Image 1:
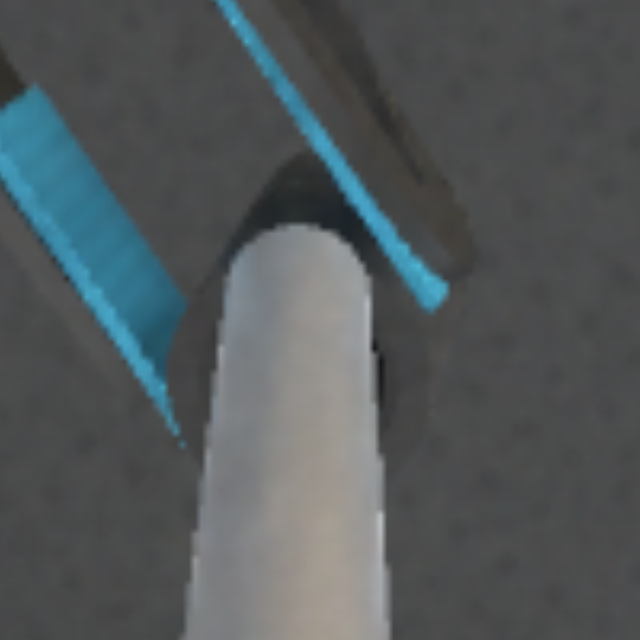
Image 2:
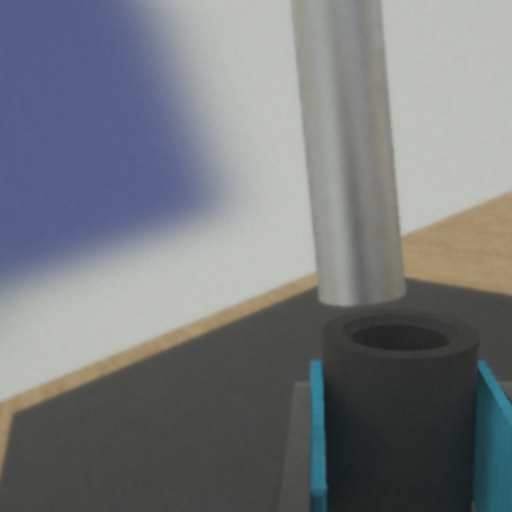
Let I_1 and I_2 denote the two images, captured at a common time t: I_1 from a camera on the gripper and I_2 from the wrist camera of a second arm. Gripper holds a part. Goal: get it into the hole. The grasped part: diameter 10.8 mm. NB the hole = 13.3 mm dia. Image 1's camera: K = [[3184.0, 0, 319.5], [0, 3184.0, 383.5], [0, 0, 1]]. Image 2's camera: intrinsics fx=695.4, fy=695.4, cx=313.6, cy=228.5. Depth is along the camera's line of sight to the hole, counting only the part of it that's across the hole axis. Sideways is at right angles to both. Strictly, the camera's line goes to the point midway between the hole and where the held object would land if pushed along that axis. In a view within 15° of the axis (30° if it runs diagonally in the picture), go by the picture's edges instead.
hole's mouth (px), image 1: (298, 382)
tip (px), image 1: (297, 294)
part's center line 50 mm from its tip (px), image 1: (291, 496)
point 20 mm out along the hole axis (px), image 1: (264, 457)
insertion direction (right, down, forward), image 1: [0.12, -0.27, 0.96]
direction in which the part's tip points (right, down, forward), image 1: [0.00, -0.27, 0.96]
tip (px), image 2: (362, 295)
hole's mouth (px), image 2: (399, 331)
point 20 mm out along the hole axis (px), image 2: (403, 184)
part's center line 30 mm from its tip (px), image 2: (339, 50)
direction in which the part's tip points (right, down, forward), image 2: [0.10, 0.99, 0.11]
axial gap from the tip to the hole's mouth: 6.9 mm
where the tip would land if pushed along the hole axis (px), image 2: (361, 348)
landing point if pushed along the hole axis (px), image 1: (308, 273)
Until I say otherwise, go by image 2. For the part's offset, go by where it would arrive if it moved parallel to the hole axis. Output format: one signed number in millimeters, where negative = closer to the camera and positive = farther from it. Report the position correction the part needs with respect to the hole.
7.3
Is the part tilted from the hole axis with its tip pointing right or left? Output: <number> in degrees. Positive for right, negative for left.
6
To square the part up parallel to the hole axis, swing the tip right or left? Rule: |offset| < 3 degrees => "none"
left
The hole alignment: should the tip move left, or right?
right
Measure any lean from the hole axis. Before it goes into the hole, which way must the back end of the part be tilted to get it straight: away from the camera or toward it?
The back end must be tilted 3° toward the camera.
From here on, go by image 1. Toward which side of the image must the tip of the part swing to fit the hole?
Right
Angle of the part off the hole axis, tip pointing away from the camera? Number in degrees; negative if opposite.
3
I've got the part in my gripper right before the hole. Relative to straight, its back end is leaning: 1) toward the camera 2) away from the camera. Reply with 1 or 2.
1
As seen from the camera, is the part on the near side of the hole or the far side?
near
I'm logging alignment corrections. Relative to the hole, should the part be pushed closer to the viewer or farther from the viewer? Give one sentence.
It should be pushed farther from the viewer.
